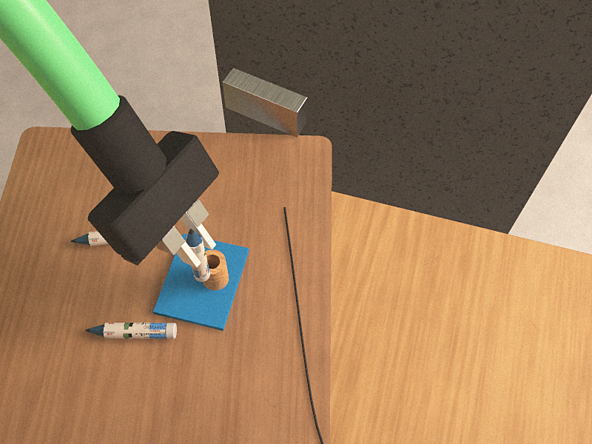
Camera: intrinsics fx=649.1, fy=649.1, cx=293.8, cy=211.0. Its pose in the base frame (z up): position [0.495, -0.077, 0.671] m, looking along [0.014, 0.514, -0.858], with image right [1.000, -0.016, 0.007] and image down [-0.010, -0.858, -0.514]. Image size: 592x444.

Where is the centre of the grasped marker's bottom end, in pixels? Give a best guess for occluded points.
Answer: (202, 274)
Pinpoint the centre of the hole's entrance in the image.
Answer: (211, 261)
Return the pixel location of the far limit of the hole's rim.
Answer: (210, 254)
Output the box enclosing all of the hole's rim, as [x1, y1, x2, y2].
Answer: [203, 254, 219, 269]
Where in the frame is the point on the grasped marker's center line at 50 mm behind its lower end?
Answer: (196, 252)
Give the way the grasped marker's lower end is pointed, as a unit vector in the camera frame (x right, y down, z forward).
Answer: [-0.01, 0.52, 0.85]
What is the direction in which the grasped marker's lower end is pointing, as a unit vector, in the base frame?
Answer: [0.00, -0.01, -1.00]
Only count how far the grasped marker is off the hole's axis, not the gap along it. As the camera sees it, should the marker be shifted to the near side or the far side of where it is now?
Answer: the far side
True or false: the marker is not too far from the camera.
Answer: True
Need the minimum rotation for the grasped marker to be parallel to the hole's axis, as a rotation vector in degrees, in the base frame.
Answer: [1, 0, 0]
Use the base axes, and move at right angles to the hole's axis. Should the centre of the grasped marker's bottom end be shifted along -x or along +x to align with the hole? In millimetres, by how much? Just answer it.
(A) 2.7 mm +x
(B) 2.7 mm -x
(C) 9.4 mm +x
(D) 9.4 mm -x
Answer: C
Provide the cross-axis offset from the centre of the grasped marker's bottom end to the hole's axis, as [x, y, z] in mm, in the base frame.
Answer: [9.4, 15.4, 0.0]
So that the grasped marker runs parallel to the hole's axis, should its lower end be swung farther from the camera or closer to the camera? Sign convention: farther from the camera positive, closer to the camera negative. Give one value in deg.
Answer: 0.5
